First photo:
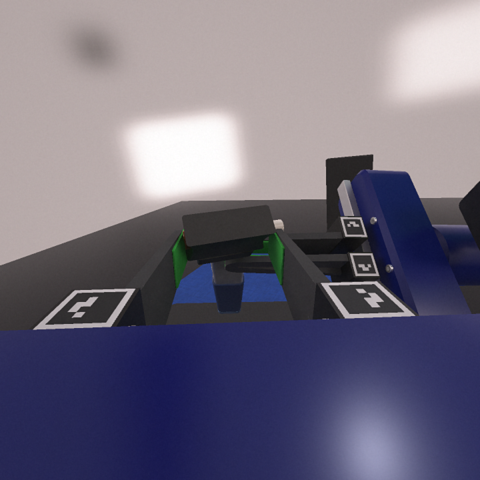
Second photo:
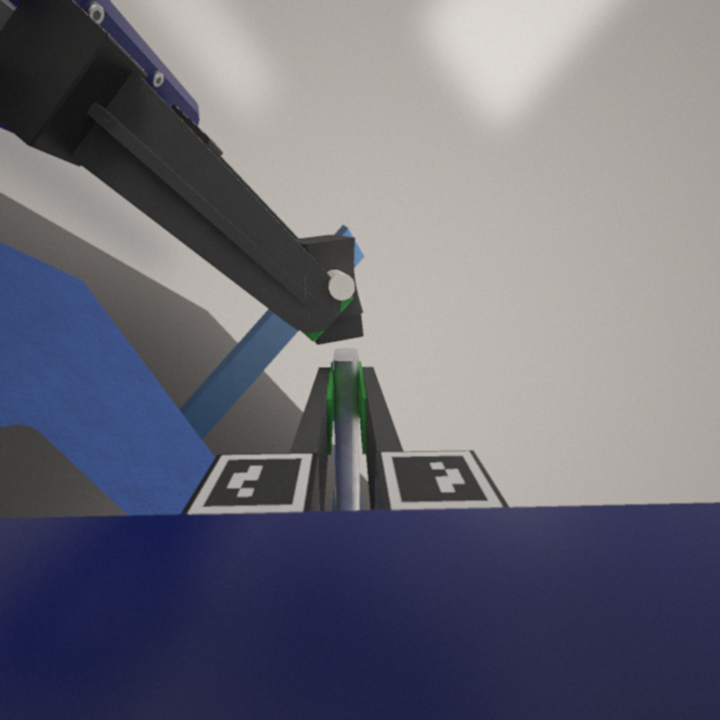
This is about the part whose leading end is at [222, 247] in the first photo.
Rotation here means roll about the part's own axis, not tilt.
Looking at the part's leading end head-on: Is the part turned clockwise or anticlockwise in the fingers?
Clockwise

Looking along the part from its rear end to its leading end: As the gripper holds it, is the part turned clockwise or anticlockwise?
Anticlockwise
